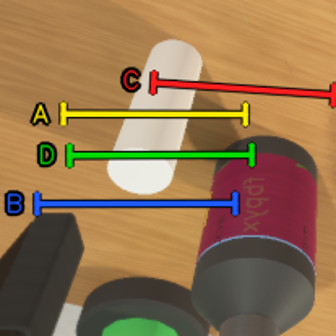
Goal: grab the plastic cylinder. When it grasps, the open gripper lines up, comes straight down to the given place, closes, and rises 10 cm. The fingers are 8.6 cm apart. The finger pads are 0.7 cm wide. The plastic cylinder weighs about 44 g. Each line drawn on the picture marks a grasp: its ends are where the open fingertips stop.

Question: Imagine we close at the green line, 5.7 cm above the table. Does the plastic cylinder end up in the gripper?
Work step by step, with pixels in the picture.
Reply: Open fingertips: (69, 155) and (251, 154)
Way in: clear.
The fingers overlap it by 2.6 cm from their tips.
They only catch its edge, so the first finger pushes it aside.
Answer: No.
